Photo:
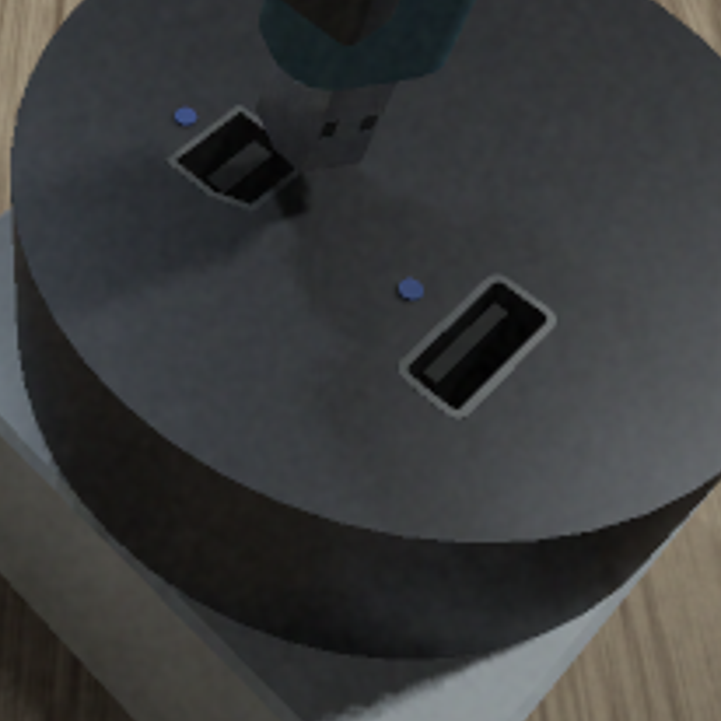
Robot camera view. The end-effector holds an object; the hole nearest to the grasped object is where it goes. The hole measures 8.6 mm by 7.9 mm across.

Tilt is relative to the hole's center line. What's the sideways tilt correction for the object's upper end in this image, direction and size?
Left, 6°
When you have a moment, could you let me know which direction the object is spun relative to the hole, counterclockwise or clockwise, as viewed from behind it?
Clockwise
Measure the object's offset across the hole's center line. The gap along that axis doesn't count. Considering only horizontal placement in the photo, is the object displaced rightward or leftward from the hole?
It's displaced rightward.
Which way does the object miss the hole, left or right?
right
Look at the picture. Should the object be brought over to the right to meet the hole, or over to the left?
left
